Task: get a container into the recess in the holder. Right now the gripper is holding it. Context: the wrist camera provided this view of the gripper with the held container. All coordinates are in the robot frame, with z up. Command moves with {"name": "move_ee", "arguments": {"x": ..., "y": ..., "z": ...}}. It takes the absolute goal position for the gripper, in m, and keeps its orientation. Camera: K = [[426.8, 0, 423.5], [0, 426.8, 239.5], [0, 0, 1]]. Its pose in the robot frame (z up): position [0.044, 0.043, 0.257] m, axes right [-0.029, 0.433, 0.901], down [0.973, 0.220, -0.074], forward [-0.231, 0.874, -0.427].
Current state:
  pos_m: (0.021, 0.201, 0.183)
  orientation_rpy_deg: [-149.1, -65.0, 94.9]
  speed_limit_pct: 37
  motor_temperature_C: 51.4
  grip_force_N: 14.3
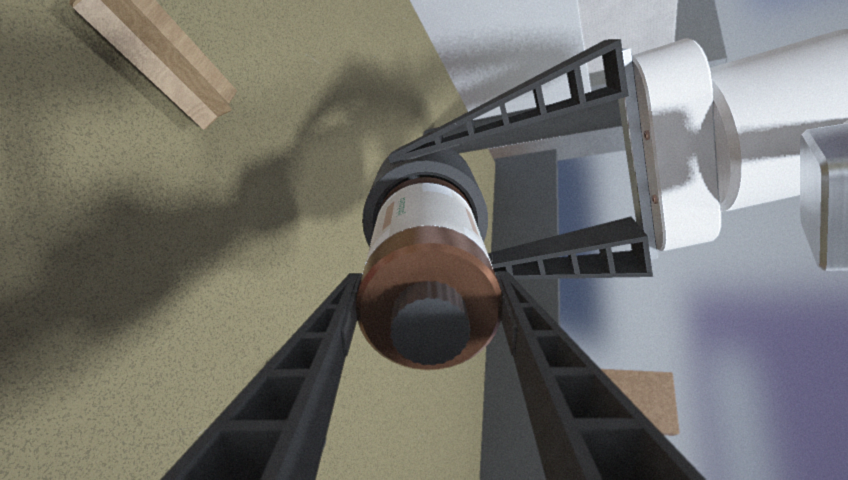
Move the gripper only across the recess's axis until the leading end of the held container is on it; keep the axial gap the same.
{"name": "move_ee", "arguments": {"x": 0.022, "y": 0.202, "z": 0.183}}
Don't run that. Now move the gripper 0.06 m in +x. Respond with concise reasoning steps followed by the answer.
Now at (0.021, 0.201, 0.183)
Move by (0.060, 0.000, 0.000)
x: 0.021 + 0.060 = 0.081
y: 0.201 + 0.000 = 0.201
z: 0.183 + 0.000 = 0.183
Answer: {"name": "move_ee", "arguments": {"x": 0.081, "y": 0.201, "z": 0.183}}
